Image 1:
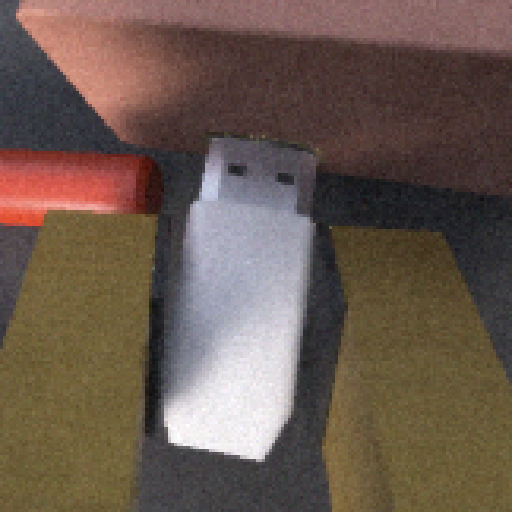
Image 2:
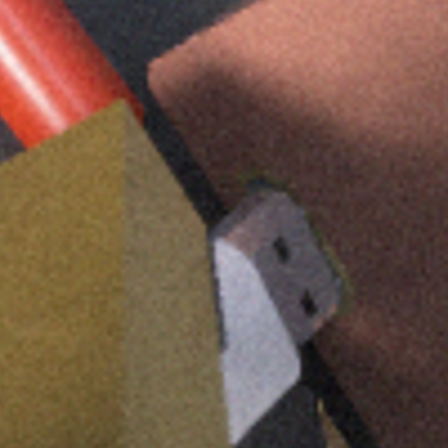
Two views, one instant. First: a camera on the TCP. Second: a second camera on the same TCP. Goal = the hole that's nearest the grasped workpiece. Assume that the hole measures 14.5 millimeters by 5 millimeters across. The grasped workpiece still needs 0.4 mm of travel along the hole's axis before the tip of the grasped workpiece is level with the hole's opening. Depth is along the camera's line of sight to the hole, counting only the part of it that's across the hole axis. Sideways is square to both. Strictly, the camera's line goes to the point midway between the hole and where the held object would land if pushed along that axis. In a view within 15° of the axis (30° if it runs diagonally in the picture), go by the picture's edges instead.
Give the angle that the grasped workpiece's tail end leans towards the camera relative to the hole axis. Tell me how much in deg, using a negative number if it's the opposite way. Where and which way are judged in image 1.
0
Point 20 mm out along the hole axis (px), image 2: [155, 363]
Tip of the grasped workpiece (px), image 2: [305, 249]
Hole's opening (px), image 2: [299, 241]
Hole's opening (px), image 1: [259, 145]
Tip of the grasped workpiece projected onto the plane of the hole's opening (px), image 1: [264, 144]
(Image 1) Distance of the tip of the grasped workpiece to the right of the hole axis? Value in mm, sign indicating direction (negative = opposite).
+1
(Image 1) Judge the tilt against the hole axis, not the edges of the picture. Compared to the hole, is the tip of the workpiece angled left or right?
Left.
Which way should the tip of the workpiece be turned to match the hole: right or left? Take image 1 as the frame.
Right
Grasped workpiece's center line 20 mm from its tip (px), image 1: [240, 299]
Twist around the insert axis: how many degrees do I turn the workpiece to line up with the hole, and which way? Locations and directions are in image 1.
15°, counterclockwise
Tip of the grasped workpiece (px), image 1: [264, 148]
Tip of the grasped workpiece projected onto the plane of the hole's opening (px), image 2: [308, 247]
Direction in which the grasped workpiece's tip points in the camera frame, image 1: [0.18, -0.94, 0.28]
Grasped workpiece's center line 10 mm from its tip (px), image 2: [238, 313]
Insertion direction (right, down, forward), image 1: [0.23, -0.94, 0.27]
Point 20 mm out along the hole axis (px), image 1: [228, 294]
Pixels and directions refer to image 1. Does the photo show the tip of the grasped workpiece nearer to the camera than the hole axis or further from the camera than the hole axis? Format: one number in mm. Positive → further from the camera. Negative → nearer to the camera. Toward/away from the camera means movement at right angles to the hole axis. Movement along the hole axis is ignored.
-1
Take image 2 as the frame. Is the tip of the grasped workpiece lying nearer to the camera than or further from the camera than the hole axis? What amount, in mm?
0 mm
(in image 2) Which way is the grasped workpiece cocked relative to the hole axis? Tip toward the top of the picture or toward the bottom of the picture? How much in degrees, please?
2° up
